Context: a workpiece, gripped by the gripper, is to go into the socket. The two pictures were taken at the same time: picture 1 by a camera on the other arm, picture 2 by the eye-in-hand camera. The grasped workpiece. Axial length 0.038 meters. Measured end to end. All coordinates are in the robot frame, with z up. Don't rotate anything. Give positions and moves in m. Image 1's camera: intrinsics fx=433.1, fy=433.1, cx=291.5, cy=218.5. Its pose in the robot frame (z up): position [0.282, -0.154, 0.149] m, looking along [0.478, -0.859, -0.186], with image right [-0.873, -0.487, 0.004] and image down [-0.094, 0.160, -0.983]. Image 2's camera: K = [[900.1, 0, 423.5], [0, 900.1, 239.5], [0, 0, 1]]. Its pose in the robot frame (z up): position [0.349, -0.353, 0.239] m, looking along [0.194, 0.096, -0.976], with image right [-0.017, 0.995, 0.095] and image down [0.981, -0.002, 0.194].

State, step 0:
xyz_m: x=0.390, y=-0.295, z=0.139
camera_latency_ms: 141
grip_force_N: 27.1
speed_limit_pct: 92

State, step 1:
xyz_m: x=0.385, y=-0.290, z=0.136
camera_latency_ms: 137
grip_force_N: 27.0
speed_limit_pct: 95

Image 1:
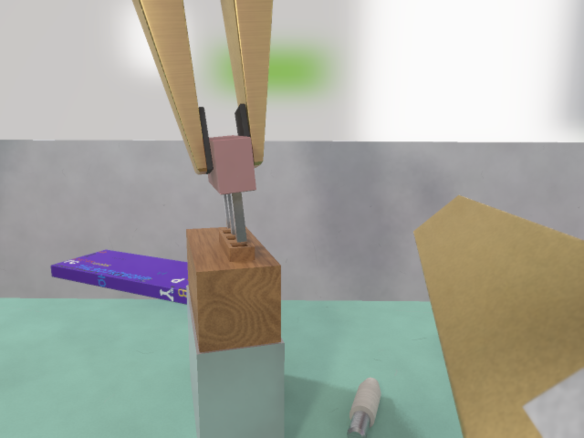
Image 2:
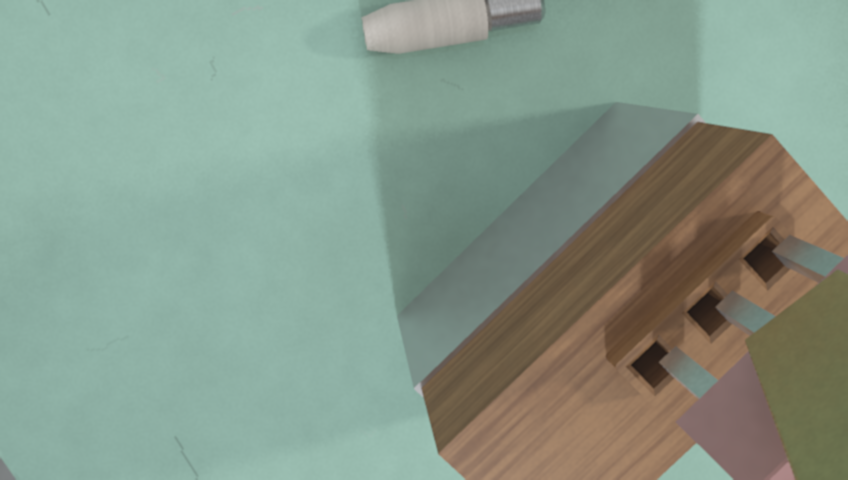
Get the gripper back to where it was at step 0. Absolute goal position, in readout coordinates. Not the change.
x=0.390, y=-0.295, z=0.139

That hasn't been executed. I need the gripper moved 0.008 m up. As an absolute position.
x=0.385, y=-0.290, z=0.144

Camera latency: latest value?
137 ms

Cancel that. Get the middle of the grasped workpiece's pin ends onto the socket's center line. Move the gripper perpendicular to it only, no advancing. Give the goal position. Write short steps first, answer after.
Now at x=0.385, y=-0.290, z=0.136
Move by x=0.002, y=-0.002, z=0.000
x: 0.385 + 0.002 = 0.387
y: -0.290 - 0.002 = -0.292
z: 0.136 + 0.000 = 0.136
Answer: x=0.387, y=-0.292, z=0.136
